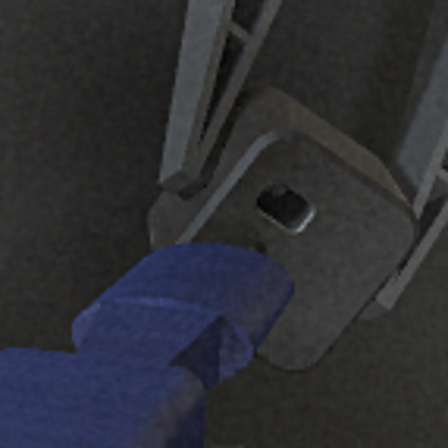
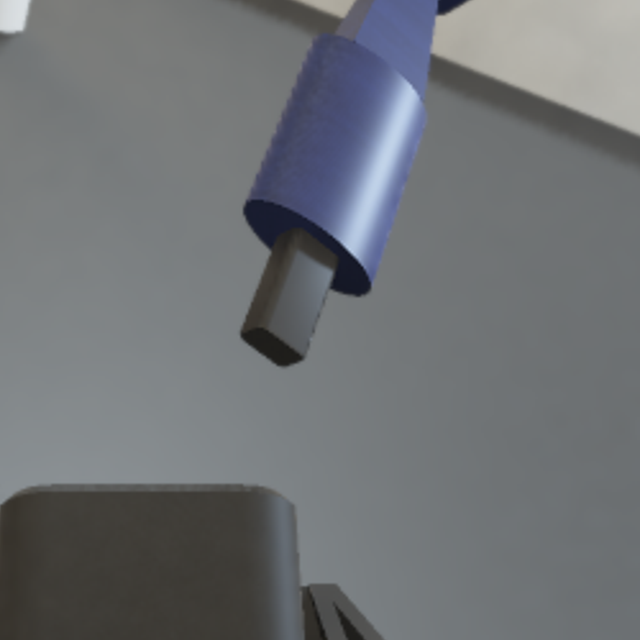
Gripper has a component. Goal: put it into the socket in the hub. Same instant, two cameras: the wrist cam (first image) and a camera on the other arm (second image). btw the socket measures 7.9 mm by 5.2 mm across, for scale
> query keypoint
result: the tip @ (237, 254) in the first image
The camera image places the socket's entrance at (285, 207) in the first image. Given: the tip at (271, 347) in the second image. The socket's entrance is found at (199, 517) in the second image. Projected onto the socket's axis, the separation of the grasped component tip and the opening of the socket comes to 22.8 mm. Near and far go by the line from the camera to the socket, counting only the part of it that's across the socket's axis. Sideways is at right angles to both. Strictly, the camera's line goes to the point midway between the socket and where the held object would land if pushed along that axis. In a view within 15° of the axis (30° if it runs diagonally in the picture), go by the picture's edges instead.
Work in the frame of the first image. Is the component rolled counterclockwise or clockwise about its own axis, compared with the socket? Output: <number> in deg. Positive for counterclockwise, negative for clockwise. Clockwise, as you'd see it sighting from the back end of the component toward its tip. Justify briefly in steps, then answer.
Across its tip, its midline runs from (209, 251) to (265, 257)
Matched to the socket, that would run from (215, 236) to (259, 272)
So it's rolled about 35° counterclockwise
Final answer: +35
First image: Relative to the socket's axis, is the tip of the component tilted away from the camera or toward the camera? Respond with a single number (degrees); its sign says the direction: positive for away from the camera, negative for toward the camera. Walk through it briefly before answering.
Tip at (237, 254)
50 mm back along its center line: (148, 354)
If it were straight, that would be at (300, 434)
The difference has a component of 113.5 px toward the camera
At about 8.49 px/mm, that's 113.5 / 8.49 = 13.4 mm
Its back end leans asin(13.4 / 50) = 16° that way, so its tip points away from the camera
Final answer: +16
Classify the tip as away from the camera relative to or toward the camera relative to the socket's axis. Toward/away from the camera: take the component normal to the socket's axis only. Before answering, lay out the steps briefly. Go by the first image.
The first image: tip at (237, 254), socket at (285, 207)
The second image: tip at (271, 347), socket at (199, 517)
Let g be the gap along the axis, d the offset away from the first image's camera, and s the offset to the right in the first image
s ≈ -8.8 mm
In the first image it looks 3.3 mm out along the axis: 0.38 g + 0.92 d + 0.04 s = 3.3
In the second image it looks 19.7 mm out along the axis: 0.94 g - 0.17 d + 0.3 s = 19.7
Solving: g = 22.8 mm, d = -5.4 mm
Final answer: toward
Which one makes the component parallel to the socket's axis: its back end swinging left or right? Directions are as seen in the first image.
right
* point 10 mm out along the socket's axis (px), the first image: (296, 231)
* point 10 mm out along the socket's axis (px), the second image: (196, 431)
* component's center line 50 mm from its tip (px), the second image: (379, 56)
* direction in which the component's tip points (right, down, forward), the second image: [-0.35, 0.79, -0.51]
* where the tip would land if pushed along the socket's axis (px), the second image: (282, 532)
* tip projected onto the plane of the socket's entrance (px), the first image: (217, 196)
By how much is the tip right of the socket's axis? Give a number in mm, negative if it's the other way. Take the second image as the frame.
+8.9
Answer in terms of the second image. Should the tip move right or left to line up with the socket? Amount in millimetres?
left, 8.9 mm
